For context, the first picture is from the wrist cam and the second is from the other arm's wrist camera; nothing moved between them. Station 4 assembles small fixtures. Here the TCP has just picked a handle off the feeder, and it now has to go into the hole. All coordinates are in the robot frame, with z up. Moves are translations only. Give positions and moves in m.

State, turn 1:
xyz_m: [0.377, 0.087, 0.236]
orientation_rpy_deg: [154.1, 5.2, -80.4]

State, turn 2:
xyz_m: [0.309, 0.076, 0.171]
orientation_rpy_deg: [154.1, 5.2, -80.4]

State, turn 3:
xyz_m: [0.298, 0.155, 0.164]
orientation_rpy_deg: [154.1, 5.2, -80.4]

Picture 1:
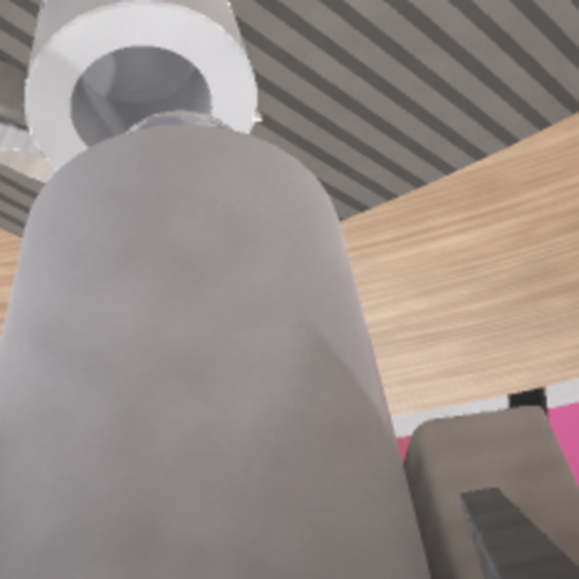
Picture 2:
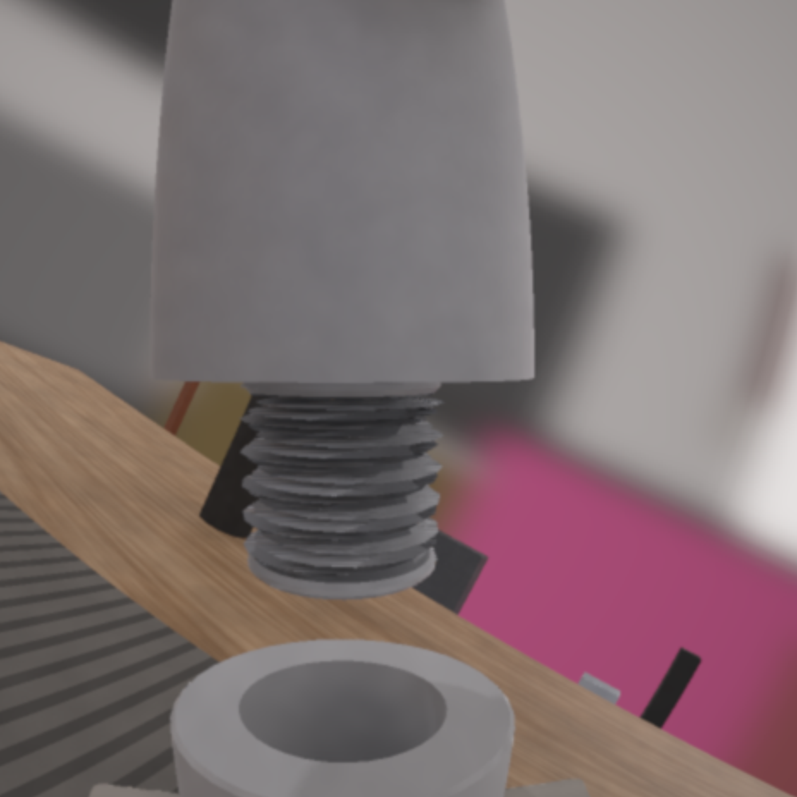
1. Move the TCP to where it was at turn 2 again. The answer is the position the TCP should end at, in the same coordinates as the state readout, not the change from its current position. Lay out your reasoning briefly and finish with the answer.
Now at [0.298, 0.155, 0.164]
Move by [0.011, -0.079, 0.007]
x: 0.298 + 0.011 = 0.309
y: 0.155 - 0.079 = 0.076
z: 0.164 + 0.007 = 0.171
Answer: [0.309, 0.076, 0.171]

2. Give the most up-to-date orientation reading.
[154.1, 5.2, -80.4]
